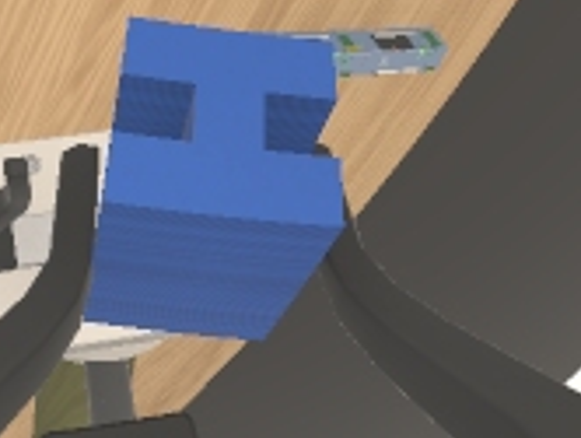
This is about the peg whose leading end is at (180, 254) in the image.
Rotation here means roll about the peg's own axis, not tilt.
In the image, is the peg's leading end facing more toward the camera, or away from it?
away
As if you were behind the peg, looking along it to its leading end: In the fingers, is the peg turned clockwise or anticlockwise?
clockwise
